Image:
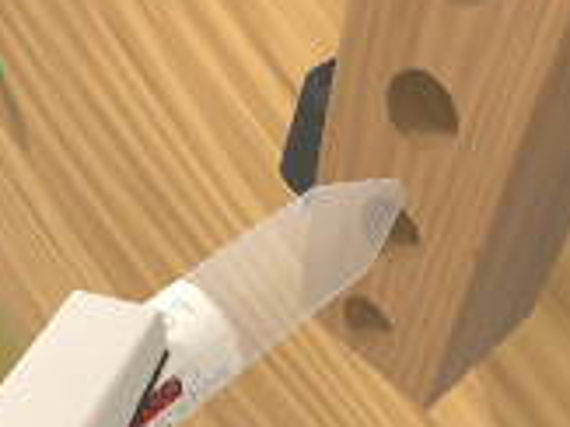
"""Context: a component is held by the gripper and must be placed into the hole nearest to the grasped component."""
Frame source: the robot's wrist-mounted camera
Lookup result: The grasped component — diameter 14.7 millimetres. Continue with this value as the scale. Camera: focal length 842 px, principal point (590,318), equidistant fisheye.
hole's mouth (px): (421,112)
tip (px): (398,188)
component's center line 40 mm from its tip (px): (199,333)
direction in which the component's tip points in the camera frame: [0.53, -0.56, 0.64]
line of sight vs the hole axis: 48°
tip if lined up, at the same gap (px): (375,138)
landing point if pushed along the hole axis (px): (442,160)
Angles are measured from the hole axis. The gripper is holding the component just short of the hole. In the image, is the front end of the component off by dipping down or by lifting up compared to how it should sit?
up
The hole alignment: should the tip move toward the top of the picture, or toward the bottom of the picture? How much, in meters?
up, 0.0085 m
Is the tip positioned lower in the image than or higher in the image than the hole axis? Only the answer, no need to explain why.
lower
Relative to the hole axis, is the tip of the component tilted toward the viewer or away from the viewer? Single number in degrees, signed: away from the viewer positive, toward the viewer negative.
-2
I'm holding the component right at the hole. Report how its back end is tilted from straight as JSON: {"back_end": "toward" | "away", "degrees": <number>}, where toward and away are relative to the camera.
{"back_end": "away", "degrees": 2}
